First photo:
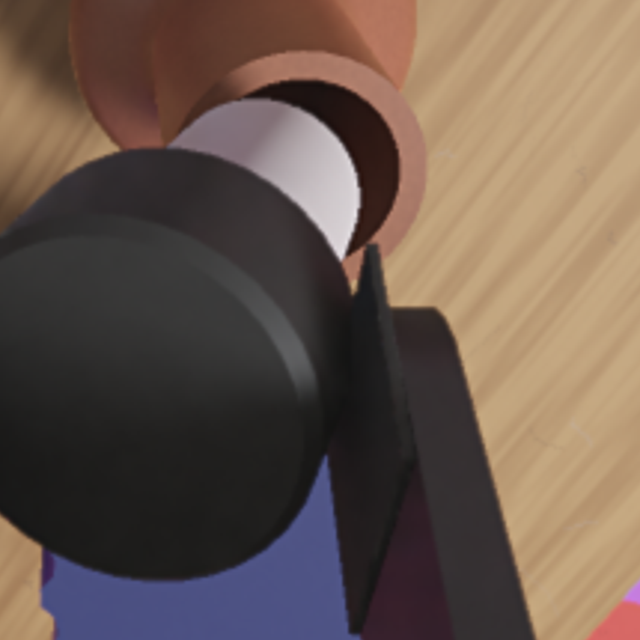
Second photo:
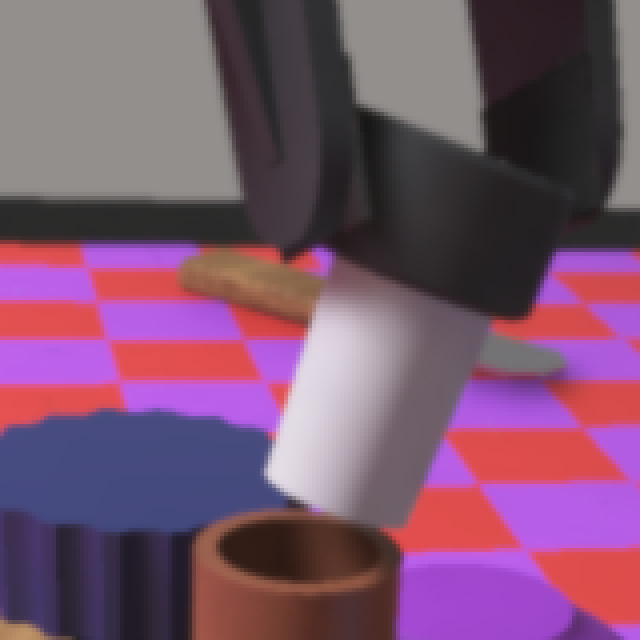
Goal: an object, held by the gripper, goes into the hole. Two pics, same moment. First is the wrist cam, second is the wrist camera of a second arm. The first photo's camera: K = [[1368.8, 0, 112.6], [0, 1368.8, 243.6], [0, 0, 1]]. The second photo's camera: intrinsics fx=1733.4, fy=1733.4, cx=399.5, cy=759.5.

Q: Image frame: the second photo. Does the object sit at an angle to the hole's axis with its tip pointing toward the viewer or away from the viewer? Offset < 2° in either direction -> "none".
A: Toward
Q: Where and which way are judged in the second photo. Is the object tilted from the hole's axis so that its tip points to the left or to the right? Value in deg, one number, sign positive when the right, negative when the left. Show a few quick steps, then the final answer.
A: Tip at (336, 498)
30 mm back along its center line: (433, 235)
If it were straight, that would be at (351, 223)
The difference has a component of 84.4 px to the right
At about 9.61 px/mm, that's 84.4 / 9.61 = 8.8 mm
Its rear end leans asin(8.8 / 30) = 17° that way, so its tip points to the left
=> -17
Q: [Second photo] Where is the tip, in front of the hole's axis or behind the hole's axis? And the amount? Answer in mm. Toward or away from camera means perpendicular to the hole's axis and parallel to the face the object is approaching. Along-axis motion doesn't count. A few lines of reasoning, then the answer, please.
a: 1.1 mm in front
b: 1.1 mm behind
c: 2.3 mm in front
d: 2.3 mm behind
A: The second photo: tip at (336, 498), hole at (299, 549)
The first photo: tip at (260, 193), hole at (297, 178)
Let g be the gap along the axis, d the offset away from the second photo's camera, and s the offset to the right in the second photo
s ≈ 3.9 mm
In the second photo it looks 5.8 mm out along the axis: 0.92 g + 0.39 d = 5.8
In the first photo it looks -3.4 mm across the axis (right is positive): -0.75 d - 0.66 s = -3.4
Solving: g = 5.8 mm, d = 1.1 mm
=> b
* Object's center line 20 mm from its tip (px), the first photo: (198, 287)
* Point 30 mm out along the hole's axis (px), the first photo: (353, 328)
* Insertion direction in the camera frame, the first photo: [-0.01, -0.39, 0.92]
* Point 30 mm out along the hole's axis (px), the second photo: (310, 281)
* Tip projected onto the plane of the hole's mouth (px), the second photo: (334, 547)
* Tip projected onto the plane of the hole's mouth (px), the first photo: (253, 169)
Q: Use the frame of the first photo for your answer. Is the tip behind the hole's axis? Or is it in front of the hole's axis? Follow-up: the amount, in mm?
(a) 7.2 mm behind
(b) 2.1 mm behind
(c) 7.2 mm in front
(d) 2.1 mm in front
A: d
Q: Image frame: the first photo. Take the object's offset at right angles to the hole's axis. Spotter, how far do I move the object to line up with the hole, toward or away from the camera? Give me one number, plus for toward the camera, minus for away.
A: -2.1 mm
